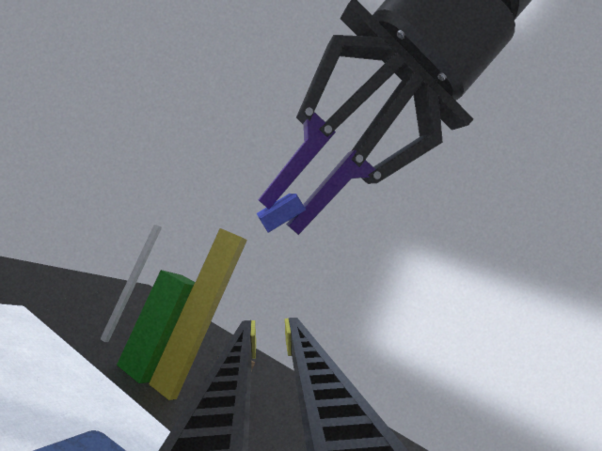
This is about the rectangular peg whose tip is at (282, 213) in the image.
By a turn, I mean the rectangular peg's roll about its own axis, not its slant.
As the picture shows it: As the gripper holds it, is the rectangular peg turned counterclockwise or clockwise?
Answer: Clockwise
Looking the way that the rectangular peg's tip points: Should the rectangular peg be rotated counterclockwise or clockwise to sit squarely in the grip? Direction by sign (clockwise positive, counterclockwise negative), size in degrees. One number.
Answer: 17.7
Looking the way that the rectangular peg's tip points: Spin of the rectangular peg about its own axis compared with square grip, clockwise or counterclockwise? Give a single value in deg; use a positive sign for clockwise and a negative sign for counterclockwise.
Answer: -17.7
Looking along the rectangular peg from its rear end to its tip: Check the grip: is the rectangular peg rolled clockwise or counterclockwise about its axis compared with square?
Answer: Counterclockwise
